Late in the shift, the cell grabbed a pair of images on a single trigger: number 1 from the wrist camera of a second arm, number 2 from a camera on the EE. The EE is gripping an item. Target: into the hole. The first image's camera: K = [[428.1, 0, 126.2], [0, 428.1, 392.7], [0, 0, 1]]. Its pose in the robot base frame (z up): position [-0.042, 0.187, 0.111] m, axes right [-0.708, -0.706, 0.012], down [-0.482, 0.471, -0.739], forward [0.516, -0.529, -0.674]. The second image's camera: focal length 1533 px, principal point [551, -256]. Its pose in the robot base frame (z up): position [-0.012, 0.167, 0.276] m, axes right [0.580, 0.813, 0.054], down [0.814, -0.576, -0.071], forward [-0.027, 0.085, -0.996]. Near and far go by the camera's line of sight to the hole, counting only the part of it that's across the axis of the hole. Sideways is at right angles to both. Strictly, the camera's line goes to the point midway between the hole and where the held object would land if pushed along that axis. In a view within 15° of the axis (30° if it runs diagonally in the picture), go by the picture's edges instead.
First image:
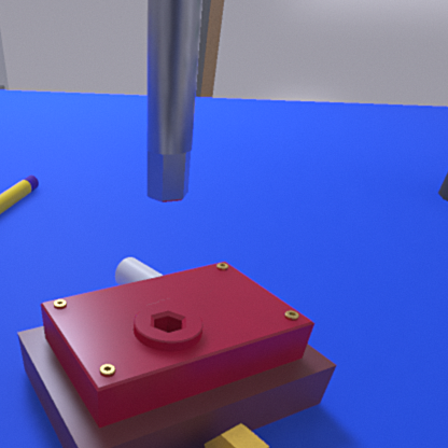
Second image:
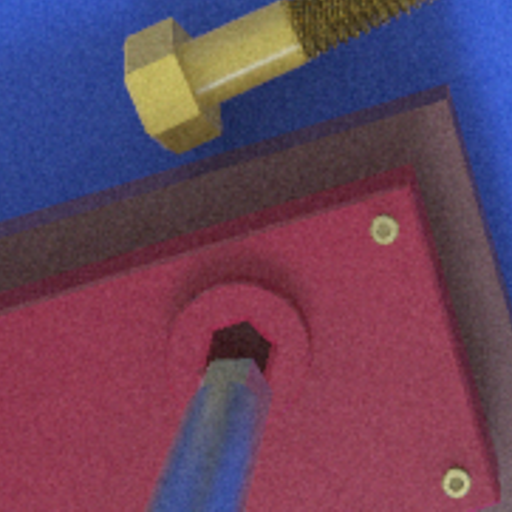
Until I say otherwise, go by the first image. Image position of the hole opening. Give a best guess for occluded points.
[168, 321]

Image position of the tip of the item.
[167, 196]

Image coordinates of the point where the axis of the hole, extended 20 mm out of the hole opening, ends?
[173, 261]

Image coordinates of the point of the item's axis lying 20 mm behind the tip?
[171, 93]

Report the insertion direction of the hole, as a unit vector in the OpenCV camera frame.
[-0.01, 0.74, 0.67]

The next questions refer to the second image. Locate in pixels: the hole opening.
[237, 356]

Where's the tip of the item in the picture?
[233, 393]

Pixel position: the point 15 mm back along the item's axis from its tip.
[218, 440]

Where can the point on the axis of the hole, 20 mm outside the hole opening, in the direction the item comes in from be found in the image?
[215, 404]

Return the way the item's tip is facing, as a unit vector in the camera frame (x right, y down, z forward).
[-0.09, 0.06, 0.99]

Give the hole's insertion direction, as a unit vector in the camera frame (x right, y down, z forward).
[-0.05, 0.07, 1.00]

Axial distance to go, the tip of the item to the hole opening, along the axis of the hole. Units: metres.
0.0402 m

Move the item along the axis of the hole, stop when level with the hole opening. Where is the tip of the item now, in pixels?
[274, 300]

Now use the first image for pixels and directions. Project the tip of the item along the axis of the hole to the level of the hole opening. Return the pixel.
[157, 337]

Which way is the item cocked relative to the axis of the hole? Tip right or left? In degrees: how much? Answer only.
2 degrees right

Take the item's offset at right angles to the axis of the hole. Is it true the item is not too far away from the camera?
Yes

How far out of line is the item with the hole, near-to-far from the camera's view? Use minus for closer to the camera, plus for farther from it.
-9.4 mm

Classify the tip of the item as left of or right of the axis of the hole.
Left

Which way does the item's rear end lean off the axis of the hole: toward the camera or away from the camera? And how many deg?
0 degrees

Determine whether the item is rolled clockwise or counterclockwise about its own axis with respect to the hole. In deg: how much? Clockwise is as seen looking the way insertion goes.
15 degrees clockwise

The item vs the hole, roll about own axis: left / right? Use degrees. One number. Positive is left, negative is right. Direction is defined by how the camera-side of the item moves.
15
